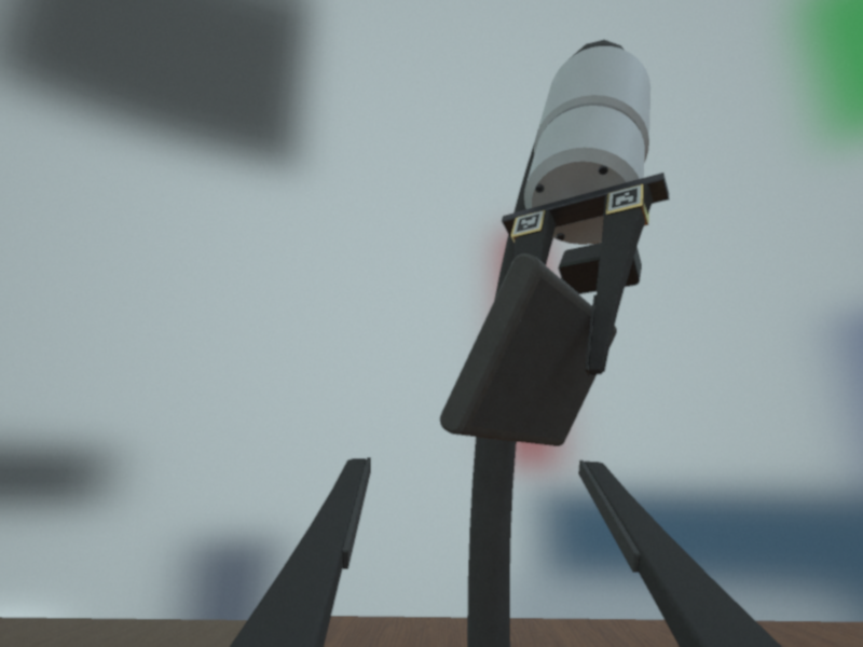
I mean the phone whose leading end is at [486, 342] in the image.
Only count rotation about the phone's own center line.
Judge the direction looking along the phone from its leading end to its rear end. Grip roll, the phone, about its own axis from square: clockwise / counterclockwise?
Clockwise
